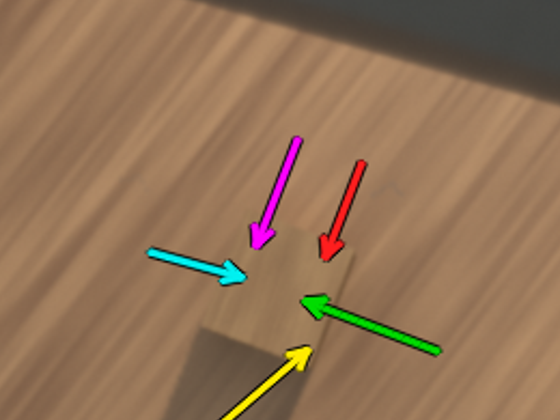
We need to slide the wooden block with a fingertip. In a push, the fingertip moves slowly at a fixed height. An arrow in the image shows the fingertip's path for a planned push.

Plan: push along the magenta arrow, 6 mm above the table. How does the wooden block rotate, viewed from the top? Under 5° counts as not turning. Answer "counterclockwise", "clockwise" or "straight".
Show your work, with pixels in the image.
The push goes from (297, 139) to (256, 245).
In the image, it goes mostly down.
The center of mass is at (280, 290).
The push's line passes left of the center of mass.
Pushing down, left of the center of mass, turns it counterclockwise.
Answer: counterclockwise
